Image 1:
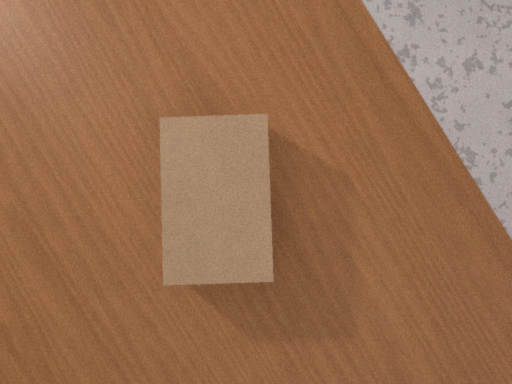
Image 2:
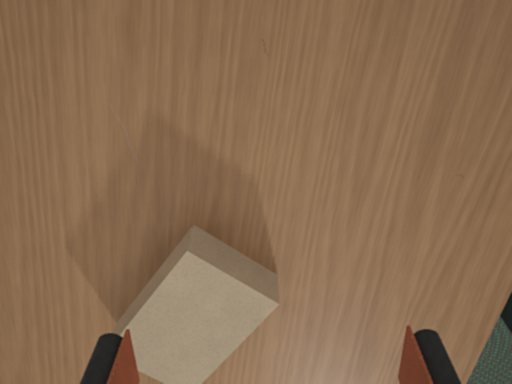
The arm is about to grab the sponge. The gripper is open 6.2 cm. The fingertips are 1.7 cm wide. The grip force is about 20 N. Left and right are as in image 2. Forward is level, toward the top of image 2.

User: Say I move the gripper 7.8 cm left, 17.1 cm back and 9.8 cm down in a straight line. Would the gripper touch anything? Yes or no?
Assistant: No
